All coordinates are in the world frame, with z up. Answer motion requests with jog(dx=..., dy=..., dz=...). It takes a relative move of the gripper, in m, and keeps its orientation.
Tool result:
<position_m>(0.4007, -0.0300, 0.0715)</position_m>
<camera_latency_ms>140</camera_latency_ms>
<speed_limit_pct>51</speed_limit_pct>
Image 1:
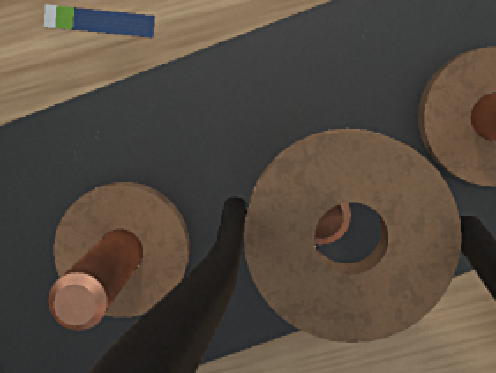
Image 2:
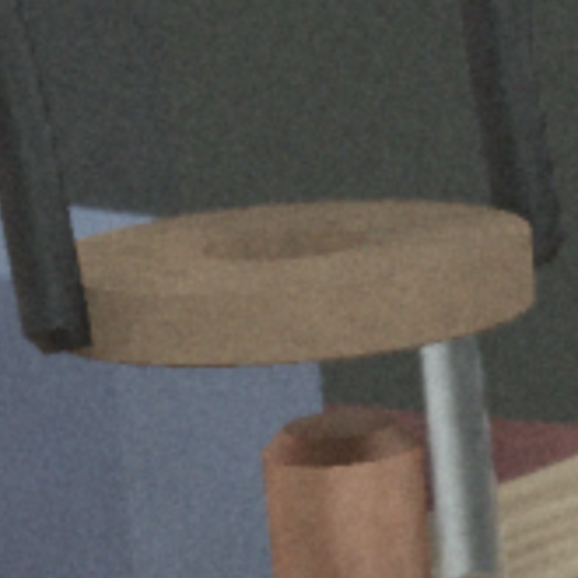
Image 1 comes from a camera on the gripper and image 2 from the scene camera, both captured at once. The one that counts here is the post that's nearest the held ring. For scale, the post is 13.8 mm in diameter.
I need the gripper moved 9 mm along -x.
jog(dx=-0.0090, dy=0.0000, dz=0.0000)
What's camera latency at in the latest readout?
140 ms
